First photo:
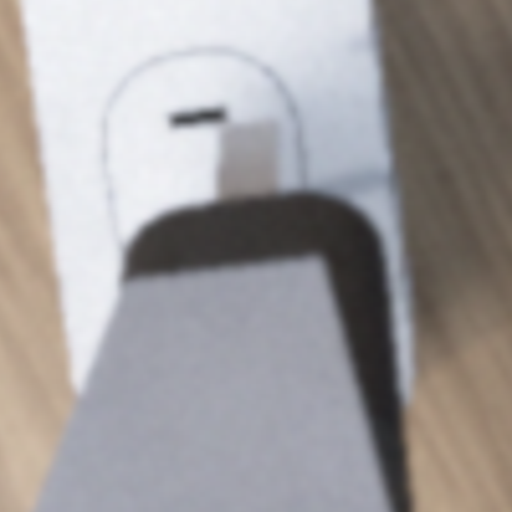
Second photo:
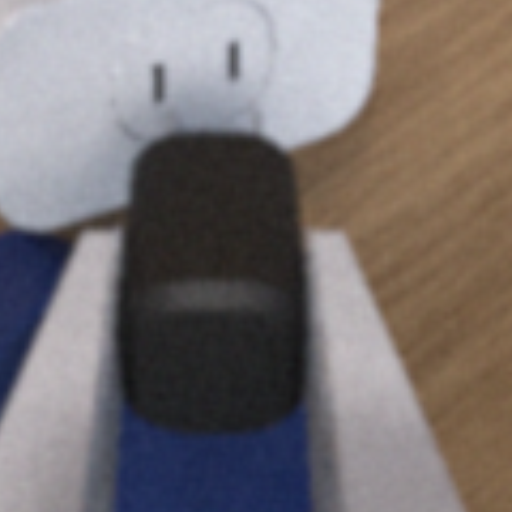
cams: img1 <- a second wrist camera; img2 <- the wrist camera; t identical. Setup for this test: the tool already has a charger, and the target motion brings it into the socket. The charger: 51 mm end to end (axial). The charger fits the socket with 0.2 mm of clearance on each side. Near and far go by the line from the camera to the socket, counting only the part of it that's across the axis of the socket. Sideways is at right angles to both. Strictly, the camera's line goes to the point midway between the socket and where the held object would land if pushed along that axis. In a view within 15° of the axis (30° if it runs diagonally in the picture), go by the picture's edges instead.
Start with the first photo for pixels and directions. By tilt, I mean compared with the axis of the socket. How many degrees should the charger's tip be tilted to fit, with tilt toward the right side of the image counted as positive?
5°

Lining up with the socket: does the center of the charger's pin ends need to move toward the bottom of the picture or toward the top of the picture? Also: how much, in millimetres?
down, 0.6 mm

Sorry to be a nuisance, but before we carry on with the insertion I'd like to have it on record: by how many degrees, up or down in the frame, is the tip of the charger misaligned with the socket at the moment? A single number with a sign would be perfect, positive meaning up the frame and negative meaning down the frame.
+29°

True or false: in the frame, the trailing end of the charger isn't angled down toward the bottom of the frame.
False

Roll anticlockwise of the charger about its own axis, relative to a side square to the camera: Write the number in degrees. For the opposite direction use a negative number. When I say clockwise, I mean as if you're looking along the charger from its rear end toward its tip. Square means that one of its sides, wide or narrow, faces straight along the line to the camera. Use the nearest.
8

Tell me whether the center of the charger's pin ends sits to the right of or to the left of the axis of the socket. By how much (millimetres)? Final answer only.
right, 6.3 mm

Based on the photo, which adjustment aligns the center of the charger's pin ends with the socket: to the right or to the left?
left

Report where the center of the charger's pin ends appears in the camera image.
(257, 174)

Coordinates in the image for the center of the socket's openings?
(205, 174)

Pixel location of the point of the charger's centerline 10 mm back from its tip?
(257, 230)

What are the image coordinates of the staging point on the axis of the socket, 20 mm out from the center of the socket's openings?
(180, 194)

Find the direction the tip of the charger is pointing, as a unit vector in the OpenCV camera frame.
[0.00, -0.52, 0.85]

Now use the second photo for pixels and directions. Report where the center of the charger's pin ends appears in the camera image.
(213, 124)

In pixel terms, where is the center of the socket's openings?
(196, 71)

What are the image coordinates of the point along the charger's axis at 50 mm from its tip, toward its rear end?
(213, 368)

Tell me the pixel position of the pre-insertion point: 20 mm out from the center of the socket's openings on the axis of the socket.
(266, 137)

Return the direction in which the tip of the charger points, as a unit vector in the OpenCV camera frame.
[0.00, -0.52, 0.85]

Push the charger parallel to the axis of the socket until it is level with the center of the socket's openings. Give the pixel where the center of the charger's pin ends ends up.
(195, 107)

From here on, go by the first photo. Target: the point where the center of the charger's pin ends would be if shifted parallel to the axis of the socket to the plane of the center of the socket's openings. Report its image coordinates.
(261, 169)

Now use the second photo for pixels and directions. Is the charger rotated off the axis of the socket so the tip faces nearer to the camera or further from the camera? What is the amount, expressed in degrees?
further, 18°

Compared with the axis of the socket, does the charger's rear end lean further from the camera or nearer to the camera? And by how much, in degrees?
nearer, 18°
